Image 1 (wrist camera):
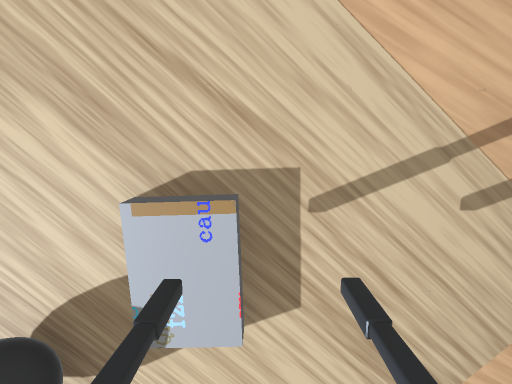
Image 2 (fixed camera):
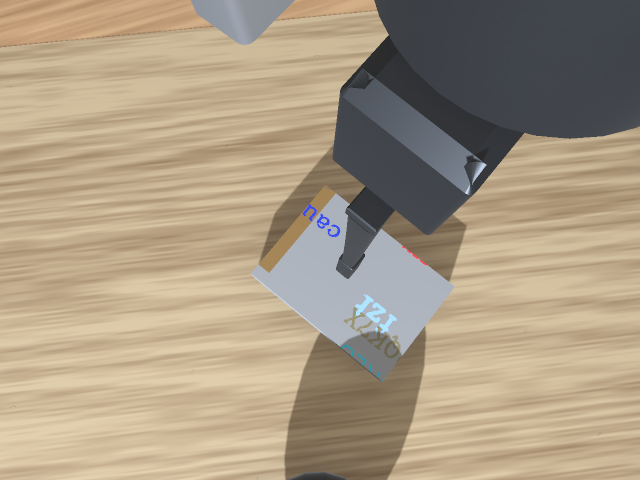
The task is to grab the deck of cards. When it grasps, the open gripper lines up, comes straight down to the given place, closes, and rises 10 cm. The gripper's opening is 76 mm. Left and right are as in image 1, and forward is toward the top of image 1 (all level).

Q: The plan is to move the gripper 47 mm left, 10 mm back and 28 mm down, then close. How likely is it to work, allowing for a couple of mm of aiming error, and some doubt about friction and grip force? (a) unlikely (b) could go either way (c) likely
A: c

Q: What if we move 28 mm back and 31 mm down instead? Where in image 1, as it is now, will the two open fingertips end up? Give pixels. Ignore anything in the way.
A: (198, 302) and (322, 301)

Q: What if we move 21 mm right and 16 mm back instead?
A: (226, 316) and (381, 315)

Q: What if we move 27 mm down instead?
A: (195, 262) and (326, 261)

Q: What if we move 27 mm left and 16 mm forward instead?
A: (123, 254) and (284, 252)

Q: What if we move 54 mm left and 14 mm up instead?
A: (48, 302) and (223, 301)
